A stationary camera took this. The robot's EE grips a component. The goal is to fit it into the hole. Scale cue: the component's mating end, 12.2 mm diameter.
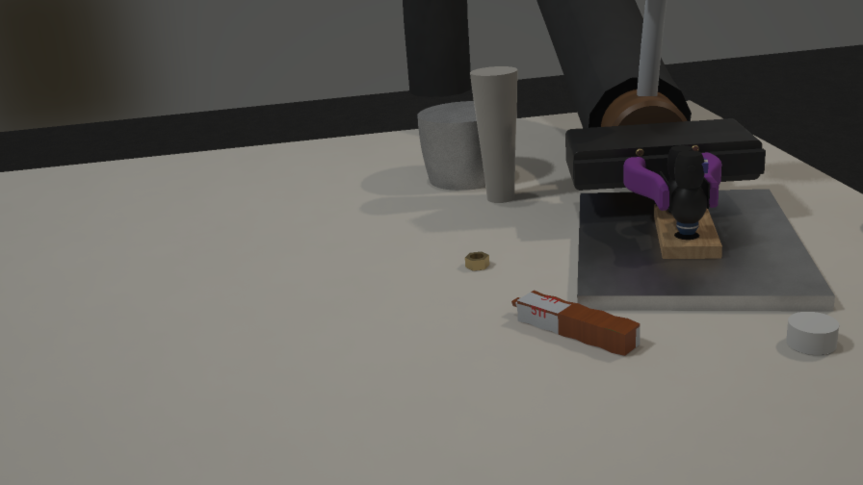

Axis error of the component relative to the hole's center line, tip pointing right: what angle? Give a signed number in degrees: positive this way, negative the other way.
-0.3
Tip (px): (687, 232)
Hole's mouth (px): (686, 235)
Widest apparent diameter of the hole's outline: 24 px
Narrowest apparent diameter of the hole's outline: 8 px
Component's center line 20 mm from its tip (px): (688, 199)
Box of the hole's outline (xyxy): [675, 231, 698, 239]
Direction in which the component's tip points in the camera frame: [0.07, 0.93, 0.35]
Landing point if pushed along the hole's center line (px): (687, 235)
